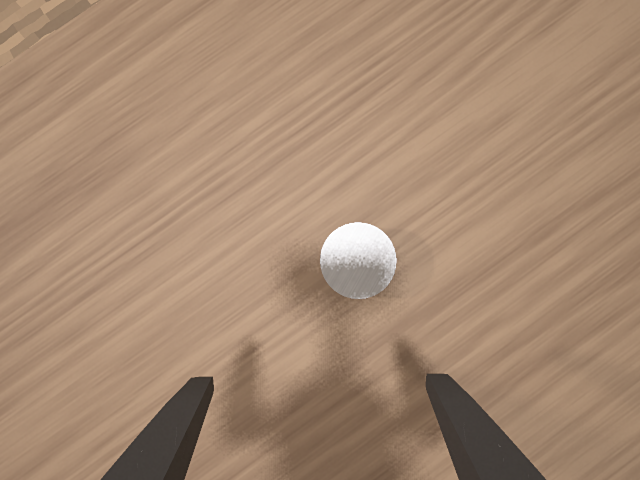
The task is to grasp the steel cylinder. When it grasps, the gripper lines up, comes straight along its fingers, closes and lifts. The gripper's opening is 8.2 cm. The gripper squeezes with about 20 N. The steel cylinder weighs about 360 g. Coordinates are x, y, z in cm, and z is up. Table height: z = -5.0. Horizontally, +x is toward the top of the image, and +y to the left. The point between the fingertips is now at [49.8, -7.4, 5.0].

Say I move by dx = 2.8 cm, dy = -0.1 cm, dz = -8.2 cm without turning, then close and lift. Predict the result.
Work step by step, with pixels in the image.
Open fingertips: [253, 291] and [388, 289]
Their height above the table: 1.8 cm
Way in: clear.
The fingers overlap it by 1.4 cm from their tips.
They only catch its edge, so the first finger pushes it aside.
Answer: A finger catches its edge, and pushes it aside.

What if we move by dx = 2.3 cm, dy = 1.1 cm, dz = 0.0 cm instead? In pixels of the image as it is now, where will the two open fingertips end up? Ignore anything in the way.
[186, 322] and [397, 319]

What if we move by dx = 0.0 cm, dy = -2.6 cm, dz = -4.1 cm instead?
[288, 355] and [454, 353]
